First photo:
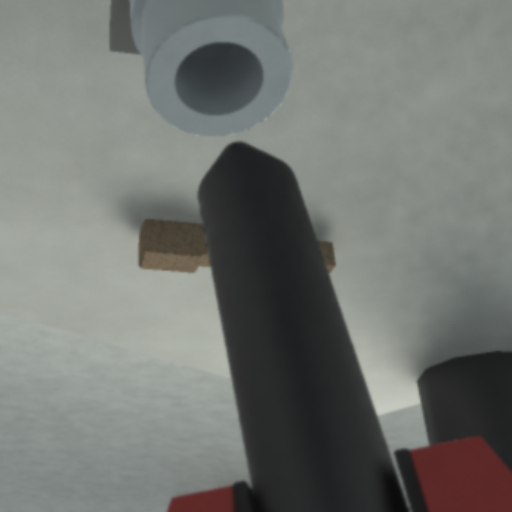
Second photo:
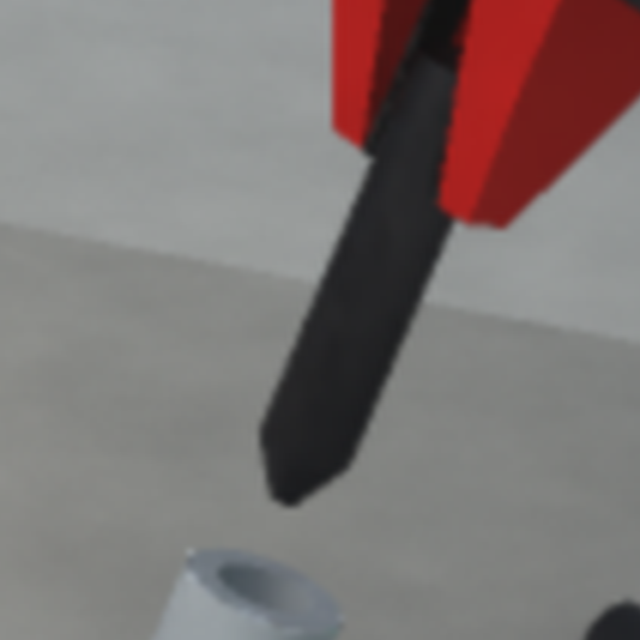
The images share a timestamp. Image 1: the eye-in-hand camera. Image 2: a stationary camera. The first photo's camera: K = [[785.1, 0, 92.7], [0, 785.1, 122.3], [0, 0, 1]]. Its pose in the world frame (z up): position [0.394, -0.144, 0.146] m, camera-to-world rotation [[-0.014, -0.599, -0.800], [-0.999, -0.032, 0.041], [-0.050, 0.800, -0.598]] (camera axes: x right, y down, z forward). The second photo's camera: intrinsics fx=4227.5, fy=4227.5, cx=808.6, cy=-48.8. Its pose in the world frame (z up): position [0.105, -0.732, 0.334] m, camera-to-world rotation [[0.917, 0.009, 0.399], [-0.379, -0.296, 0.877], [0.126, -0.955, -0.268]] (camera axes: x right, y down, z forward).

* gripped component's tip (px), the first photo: (237, 152)
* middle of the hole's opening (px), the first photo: (218, 79)
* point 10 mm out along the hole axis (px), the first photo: (225, 113)
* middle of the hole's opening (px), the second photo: (265, 588)
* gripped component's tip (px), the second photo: (283, 499)
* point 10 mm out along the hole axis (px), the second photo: (290, 531)
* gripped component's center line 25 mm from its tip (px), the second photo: (343, 355)
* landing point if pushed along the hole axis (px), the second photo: (245, 588)
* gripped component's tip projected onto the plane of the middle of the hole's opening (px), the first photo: (225, 98)

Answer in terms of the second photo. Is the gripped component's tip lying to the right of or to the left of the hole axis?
left

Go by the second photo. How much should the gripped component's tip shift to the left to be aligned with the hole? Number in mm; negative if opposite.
-2.9

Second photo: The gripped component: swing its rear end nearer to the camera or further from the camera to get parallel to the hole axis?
further

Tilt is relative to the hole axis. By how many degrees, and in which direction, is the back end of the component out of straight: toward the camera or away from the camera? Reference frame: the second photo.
2°, toward the camera

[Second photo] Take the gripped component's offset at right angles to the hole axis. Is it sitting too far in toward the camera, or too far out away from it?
Too far in toward the camera

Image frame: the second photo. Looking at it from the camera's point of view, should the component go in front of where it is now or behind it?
behind

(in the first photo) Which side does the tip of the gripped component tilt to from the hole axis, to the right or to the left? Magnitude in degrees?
2° left

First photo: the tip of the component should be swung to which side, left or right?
right
